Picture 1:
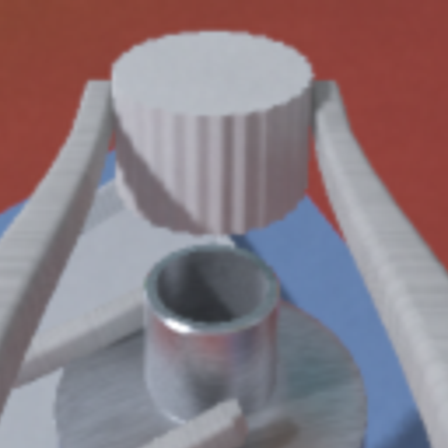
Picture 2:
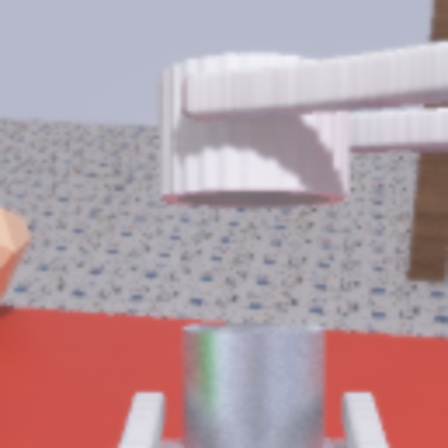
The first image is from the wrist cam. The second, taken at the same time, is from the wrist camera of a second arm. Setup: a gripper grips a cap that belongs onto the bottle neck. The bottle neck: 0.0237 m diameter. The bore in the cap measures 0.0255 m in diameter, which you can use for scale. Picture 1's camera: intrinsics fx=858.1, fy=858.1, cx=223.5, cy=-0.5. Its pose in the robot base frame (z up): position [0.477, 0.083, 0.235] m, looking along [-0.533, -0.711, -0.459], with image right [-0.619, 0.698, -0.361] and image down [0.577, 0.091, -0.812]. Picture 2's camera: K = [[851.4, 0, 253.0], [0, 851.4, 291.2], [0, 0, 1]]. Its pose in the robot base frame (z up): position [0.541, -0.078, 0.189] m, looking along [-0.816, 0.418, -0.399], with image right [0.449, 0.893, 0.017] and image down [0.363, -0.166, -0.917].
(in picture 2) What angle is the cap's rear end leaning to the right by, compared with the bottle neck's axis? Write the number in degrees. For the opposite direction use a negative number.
0
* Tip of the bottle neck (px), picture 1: (211, 284)
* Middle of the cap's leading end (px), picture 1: (212, 179)
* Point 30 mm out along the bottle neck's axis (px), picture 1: (212, 130)
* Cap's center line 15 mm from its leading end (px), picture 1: (212, 97)
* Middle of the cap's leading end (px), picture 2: (253, 199)
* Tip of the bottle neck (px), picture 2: (253, 326)
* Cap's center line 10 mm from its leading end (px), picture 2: (253, 139)
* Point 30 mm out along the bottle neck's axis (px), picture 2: (253, 145)
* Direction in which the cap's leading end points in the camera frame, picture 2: [0.00, 1.00, 0.00]
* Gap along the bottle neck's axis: 21.0 mm
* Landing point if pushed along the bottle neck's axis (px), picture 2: (253, 326)
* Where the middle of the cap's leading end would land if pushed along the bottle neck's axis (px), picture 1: (211, 284)
